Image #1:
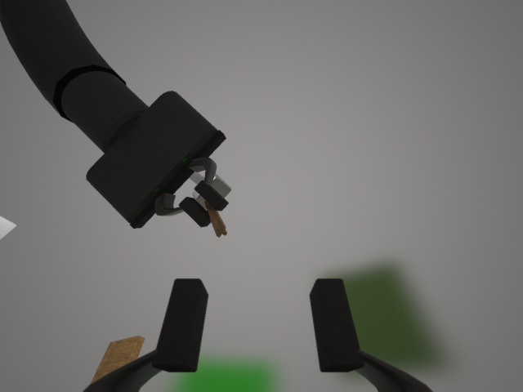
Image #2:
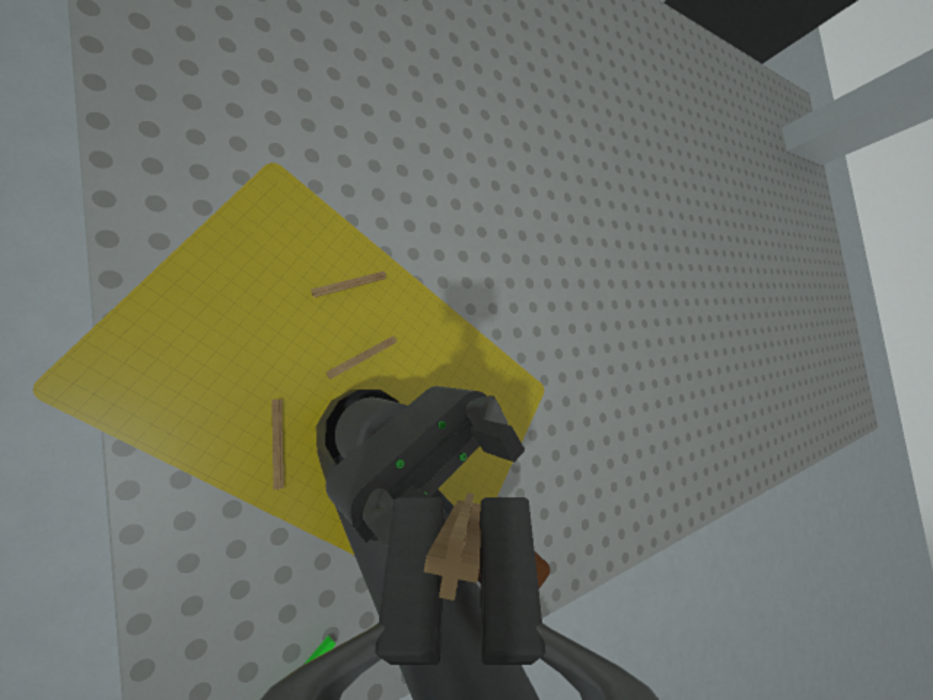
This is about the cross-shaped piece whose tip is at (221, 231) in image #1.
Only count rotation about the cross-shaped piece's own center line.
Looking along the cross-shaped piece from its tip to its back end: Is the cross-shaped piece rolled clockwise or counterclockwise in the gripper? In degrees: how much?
counterclockwise, 10 degrees

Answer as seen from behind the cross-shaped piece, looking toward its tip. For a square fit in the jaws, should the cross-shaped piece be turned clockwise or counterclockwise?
counterclockwise

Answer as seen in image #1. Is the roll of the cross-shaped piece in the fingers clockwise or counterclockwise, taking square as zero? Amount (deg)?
counterclockwise, 10 degrees
